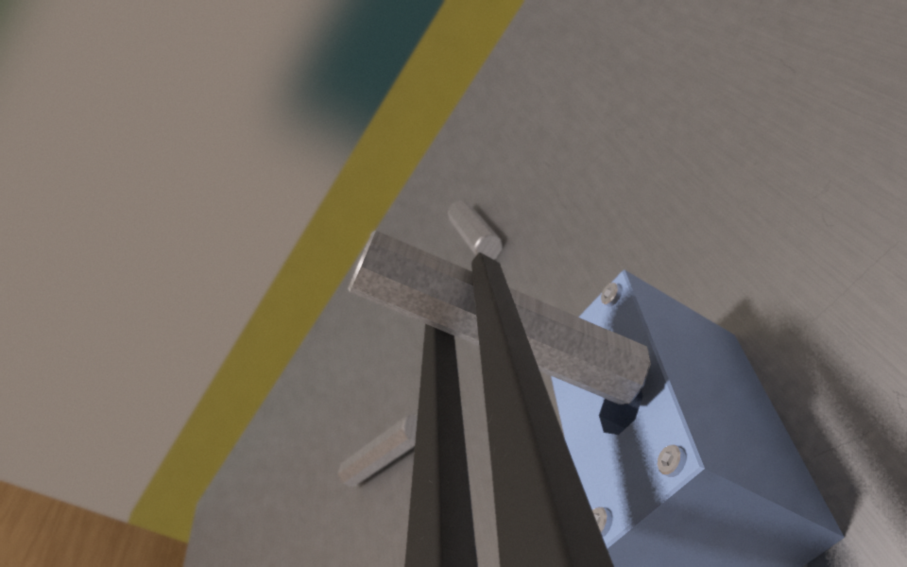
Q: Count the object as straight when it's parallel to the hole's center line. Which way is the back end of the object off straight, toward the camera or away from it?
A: Away from the camera, by 13.9°.

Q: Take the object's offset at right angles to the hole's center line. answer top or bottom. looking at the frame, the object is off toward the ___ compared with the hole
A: top

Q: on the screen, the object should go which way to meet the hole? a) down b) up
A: a

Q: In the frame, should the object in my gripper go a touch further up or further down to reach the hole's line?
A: down

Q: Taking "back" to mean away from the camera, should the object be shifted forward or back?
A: back
